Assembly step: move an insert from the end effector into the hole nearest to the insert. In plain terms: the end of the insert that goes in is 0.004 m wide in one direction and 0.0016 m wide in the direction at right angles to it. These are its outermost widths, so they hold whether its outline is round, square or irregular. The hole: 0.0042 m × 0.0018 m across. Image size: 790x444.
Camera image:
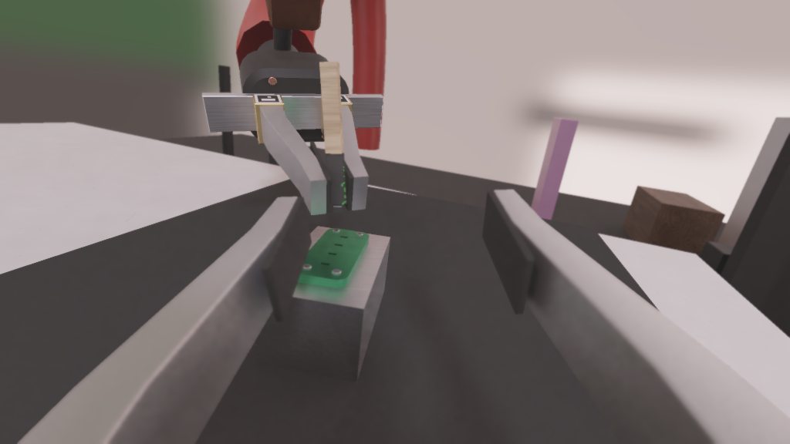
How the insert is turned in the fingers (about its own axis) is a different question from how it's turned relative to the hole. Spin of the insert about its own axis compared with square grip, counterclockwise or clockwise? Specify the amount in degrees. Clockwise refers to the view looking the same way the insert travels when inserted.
Hard to tell from this view: probably between 37 deg clockwise and 20 deg counterclockwise. I'd look again from closer, or from another side.
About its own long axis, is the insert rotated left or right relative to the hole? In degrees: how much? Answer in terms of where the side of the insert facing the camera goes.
Hard to tell from this view: somewhere between 24 deg left and 33 deg right. A closer look or another angle would help.
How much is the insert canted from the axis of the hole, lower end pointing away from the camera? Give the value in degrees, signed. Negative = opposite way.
-2
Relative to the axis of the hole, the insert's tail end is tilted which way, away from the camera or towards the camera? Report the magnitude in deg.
2 deg away
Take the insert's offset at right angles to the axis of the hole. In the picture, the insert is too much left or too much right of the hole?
Too much left
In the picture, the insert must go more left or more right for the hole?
More right
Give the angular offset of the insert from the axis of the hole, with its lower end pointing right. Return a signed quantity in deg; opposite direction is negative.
6
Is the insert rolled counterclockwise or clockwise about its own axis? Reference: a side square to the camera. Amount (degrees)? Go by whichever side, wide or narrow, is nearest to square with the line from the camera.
Hard to tell from this view: somewhere between 23 deg clockwise and 33 deg counterclockwise. I'd look again from closer, or from another side.
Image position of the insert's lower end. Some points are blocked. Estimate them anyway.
[338, 212]
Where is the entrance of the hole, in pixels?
[338, 245]
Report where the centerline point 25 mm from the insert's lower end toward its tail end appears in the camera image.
[335, 161]
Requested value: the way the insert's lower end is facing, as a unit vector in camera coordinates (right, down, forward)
[0.01, 0.95, 0.31]
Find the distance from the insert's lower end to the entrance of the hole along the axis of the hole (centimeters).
1.8
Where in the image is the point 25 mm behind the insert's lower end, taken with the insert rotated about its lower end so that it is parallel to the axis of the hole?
[341, 162]
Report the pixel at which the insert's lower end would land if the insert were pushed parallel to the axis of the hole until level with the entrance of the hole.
[336, 246]
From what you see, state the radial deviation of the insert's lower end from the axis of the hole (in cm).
0.2
